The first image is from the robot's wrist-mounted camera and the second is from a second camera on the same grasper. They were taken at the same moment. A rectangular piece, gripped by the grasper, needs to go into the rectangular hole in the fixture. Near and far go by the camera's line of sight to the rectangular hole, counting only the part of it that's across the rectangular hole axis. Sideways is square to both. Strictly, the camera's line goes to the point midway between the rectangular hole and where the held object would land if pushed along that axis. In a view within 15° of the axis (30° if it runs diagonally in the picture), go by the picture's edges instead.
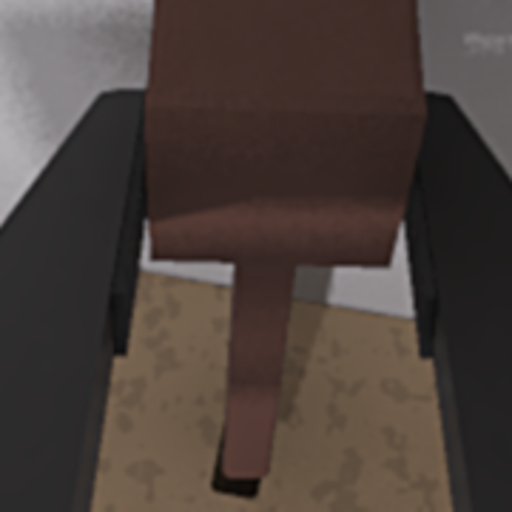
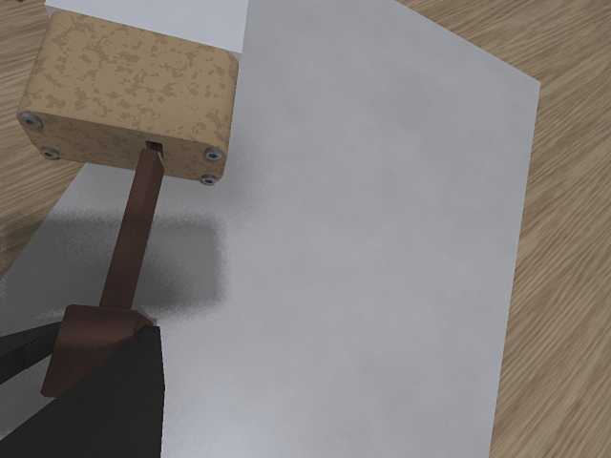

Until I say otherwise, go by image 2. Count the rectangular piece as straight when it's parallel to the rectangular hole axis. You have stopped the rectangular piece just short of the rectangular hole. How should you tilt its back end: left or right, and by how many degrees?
Right, 2°
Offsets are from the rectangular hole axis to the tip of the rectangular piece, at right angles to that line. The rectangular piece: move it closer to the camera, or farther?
Closer
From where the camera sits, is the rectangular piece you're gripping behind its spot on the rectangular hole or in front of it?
Behind
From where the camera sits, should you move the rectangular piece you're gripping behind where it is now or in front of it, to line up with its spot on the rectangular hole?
In front
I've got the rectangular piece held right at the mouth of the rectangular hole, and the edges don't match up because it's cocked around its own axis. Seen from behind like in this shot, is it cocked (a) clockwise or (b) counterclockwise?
b
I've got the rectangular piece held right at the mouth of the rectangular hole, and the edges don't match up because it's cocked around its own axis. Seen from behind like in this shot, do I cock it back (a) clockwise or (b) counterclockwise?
a
